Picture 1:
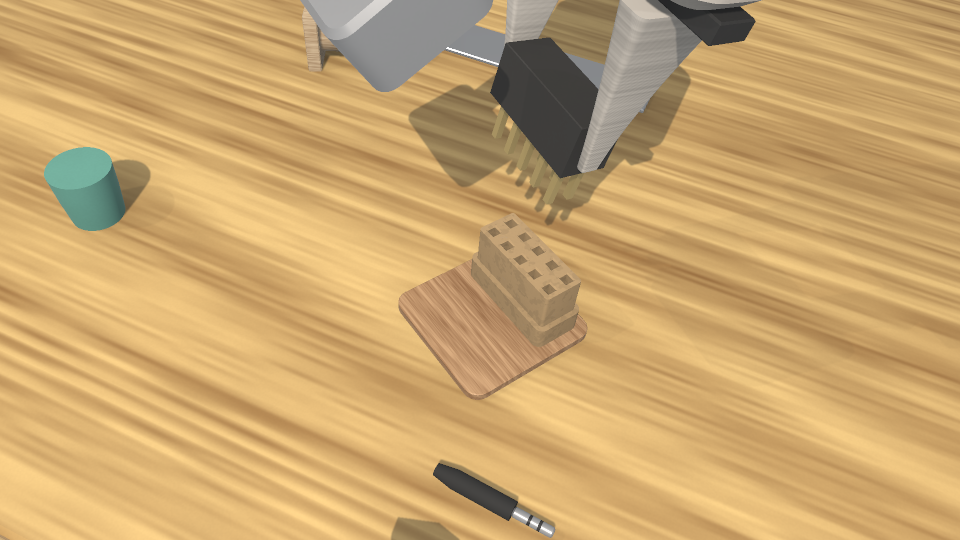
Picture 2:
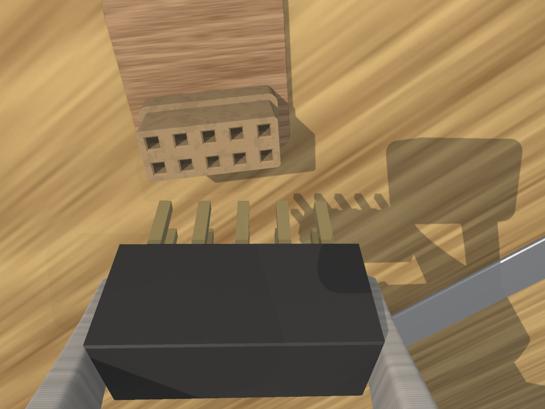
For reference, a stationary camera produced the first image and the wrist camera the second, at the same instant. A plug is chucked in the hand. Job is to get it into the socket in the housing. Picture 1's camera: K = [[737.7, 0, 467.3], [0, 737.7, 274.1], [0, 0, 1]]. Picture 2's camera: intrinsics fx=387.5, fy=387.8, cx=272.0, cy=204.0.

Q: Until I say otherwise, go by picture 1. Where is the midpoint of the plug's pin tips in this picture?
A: (531, 165)
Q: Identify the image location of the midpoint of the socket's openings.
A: (529, 254)
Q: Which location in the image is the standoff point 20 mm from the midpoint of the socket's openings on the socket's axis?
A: (536, 215)
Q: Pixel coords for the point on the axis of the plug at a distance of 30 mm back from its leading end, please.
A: (560, 90)
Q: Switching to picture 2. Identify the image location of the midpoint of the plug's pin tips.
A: (243, 219)
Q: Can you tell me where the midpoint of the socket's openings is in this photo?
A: (211, 150)
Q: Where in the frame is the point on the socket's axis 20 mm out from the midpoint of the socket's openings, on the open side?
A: (209, 183)
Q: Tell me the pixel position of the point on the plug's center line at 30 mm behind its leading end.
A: (239, 349)
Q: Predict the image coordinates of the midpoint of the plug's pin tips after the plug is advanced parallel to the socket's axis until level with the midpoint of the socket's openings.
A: (237, 150)
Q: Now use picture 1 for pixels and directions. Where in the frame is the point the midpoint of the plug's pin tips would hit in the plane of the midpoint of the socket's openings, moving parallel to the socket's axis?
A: (518, 240)
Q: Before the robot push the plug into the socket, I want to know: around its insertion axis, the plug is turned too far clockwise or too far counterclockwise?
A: Too far clockwise
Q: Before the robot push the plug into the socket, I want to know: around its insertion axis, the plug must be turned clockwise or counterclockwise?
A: Counterclockwise
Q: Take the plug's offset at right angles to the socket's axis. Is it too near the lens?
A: No
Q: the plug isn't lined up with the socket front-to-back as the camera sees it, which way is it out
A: back, away from the camera
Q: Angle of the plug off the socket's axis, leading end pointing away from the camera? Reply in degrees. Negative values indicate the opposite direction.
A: -2.3
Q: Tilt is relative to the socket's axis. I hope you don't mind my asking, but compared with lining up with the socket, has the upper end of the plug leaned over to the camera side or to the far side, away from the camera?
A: Far side
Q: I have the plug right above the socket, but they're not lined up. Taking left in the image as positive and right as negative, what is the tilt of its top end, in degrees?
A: -9.9°
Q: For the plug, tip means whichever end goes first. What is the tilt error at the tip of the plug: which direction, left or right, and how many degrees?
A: Left, 9.9°
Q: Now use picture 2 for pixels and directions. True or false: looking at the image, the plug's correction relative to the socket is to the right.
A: False
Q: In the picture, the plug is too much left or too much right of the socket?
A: Too much right
